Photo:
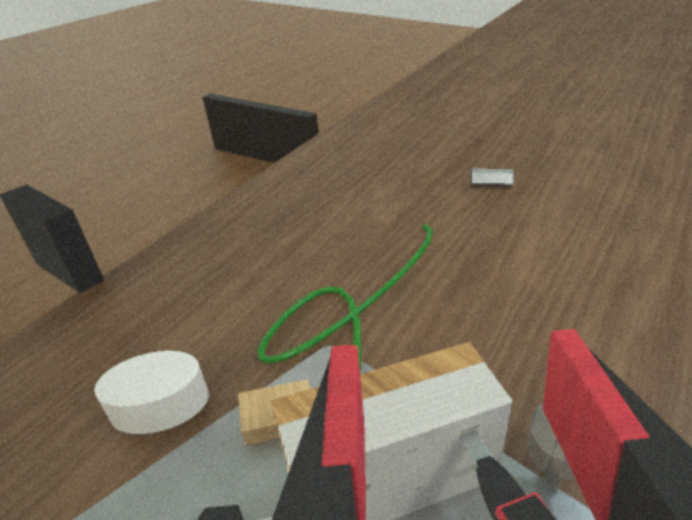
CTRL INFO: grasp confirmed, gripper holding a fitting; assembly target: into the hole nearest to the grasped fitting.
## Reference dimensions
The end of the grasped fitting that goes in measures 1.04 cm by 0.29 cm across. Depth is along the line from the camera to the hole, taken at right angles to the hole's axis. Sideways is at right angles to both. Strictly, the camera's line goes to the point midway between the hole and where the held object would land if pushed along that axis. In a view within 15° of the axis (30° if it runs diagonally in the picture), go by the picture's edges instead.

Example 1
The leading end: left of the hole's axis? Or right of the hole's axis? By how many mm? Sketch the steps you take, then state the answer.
Leading end at [467, 434], hole at [469, 430]
Gap along the axis ≈ 0.2 mm
Pushed straight in, it lands at [467, 434]
Its miss has a component of 3.7 px left
Scale that way ≈ 2.02 px/mm
Offset = 3.7 / 2.02 = 1.8 mm
Final answer: 1.8 mm left
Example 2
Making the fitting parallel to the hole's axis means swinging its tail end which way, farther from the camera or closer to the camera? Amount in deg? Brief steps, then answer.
If it were straight, the fitting would be seen about 58° from end-on
It's seen about 60° from end-on
Its tail end leans 60 - 58 = 2° farther from the camera, so its leading end points closer to the camera
Final answer: 2 deg closer
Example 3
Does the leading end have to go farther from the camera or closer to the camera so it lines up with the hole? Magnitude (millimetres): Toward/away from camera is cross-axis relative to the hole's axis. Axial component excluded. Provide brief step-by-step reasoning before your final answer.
Leading end at [467, 434], hole at [469, 430]
Gap along the axis ≈ 0.2 mm
Pushed straight in, it lands at [467, 434]
Its miss has a component of 2.0 px farther from the camera
Scale that way ≈ 1.08 px/mm
Offset = 2.0 / 1.08 = 1.9 mm
Final answer: 1.9 mm closer
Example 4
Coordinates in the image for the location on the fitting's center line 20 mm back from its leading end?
[486, 467]
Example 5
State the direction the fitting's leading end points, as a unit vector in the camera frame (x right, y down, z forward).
[-0.39, -0.64, 0.67]
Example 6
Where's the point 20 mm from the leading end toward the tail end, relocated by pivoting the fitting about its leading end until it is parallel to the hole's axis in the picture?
[486, 466]
